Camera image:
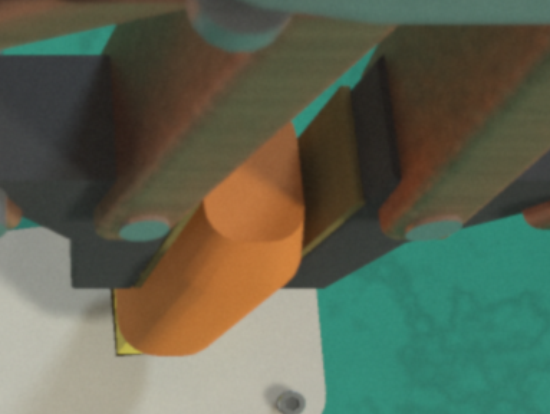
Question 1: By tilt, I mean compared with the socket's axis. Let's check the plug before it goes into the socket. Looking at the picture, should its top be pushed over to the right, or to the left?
Left
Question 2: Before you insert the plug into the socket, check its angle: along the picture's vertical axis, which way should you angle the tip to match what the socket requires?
Up
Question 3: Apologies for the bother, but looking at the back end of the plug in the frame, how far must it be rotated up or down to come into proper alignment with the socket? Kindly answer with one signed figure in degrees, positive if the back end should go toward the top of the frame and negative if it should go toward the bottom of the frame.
-12°
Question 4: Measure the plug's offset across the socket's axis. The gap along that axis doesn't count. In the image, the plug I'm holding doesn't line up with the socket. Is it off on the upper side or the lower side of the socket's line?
lower
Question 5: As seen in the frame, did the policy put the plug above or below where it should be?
Below
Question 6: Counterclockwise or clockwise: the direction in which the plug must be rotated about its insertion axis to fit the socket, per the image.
counterclockwise
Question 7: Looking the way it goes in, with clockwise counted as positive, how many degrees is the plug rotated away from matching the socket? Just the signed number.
+4
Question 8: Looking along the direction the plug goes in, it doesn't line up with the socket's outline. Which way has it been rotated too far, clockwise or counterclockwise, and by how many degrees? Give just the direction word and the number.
clockwise 4
